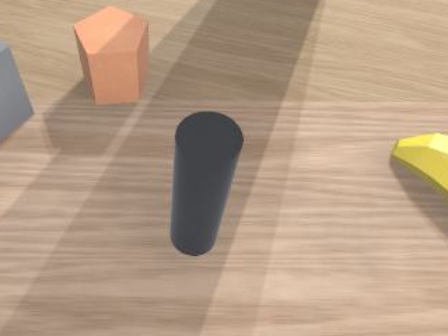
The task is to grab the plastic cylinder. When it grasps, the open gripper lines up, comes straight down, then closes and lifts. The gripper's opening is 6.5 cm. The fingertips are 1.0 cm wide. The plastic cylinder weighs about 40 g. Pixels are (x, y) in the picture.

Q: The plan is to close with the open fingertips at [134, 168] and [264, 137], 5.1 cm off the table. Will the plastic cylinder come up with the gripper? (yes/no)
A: no
